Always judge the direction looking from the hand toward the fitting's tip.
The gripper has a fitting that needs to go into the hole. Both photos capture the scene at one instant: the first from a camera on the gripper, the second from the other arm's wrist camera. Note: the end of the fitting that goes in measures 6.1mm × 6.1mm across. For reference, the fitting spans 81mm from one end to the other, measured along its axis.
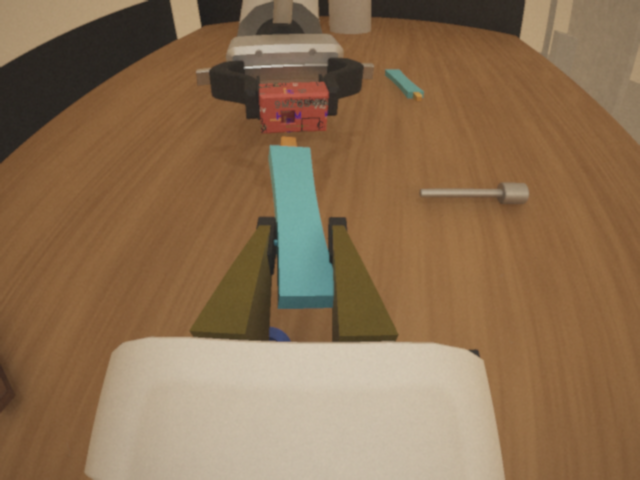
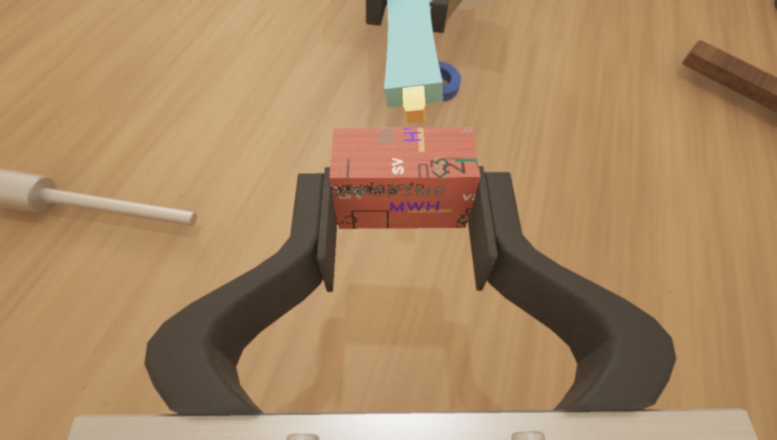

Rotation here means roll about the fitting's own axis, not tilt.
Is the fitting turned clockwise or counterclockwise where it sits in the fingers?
clockwise
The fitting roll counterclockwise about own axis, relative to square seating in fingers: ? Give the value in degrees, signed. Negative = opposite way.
-10
